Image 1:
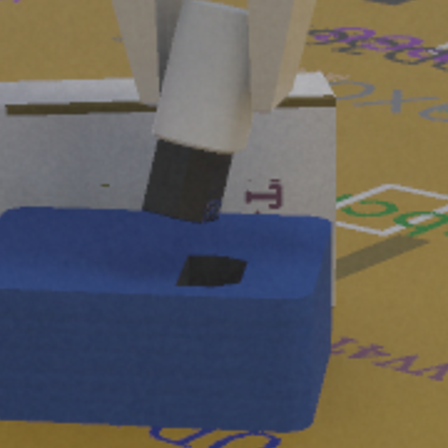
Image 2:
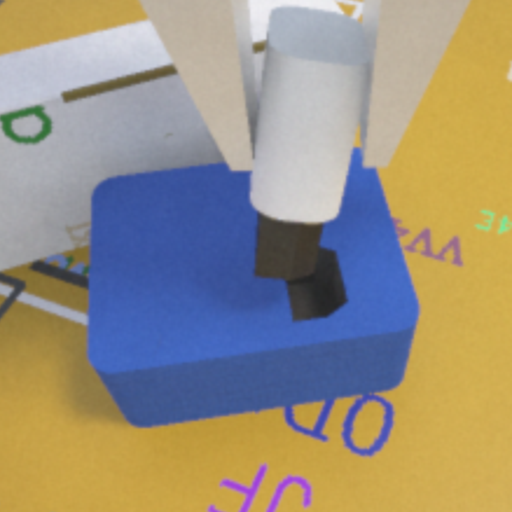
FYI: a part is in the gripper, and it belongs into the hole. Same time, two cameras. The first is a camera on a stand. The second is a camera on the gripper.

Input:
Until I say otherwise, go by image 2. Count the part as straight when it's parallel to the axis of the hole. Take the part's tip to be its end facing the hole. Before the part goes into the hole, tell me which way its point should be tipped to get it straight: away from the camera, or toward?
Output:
Away
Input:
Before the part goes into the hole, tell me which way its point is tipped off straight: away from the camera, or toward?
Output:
Toward
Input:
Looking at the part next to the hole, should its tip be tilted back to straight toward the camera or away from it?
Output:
Its tip should be tilted back away from the camera.
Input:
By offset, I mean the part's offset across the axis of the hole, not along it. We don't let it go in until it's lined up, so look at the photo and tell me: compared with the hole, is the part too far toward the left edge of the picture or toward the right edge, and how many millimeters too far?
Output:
Toward the left edge, 5.3 mm
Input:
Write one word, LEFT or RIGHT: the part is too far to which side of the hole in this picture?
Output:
LEFT
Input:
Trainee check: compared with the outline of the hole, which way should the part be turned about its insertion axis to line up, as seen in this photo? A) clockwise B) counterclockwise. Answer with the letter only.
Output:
B
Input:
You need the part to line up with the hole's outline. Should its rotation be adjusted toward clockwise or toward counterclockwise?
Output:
It should be adjusted toward counterclockwise.
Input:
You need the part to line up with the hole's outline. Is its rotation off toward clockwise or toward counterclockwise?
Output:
It's off toward clockwise.
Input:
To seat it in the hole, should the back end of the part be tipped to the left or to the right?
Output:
left
